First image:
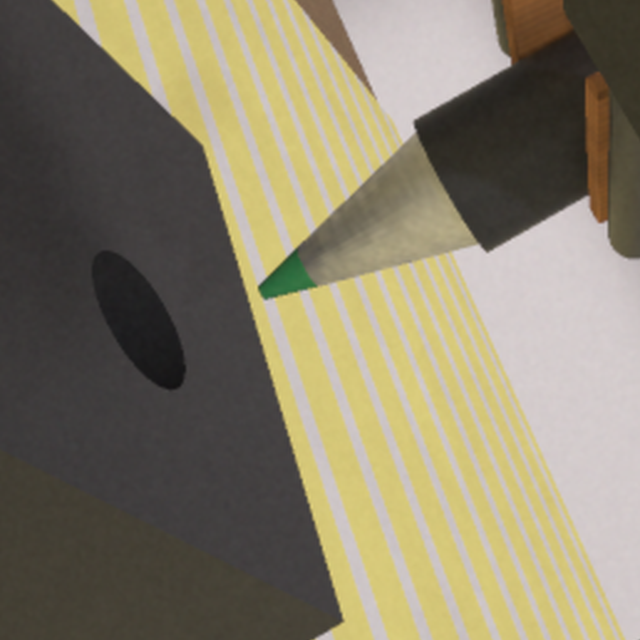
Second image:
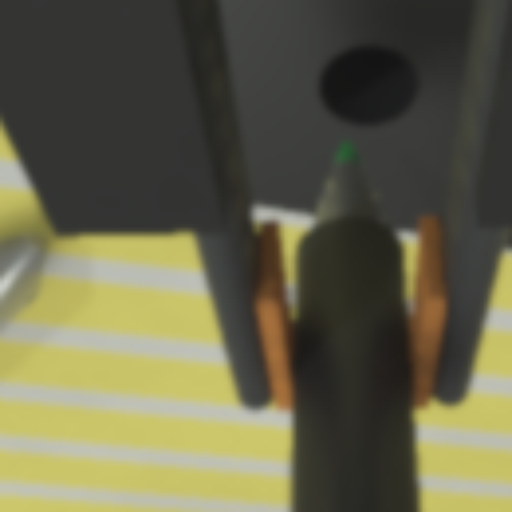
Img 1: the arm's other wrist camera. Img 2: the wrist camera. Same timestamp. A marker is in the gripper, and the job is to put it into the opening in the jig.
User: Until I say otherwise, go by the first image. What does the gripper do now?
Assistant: Shift the marker 4 mm up in the image. Then slide it straight in.
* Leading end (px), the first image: [261, 293]
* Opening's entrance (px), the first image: [140, 319]
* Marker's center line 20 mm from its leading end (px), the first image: [428, 199]
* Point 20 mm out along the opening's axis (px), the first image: [306, 224]
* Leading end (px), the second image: [347, 145]
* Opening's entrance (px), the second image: [368, 87]
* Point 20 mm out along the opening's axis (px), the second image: [371, 171]
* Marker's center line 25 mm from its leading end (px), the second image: [350, 266]
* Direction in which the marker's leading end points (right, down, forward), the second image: [-0.02, -0.81, 0.59]
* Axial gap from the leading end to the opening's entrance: 12 mm
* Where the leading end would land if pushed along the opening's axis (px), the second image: [346, 94]
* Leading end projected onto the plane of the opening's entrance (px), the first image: [158, 352]

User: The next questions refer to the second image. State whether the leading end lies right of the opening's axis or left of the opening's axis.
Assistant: Left

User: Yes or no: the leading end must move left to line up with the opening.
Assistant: No
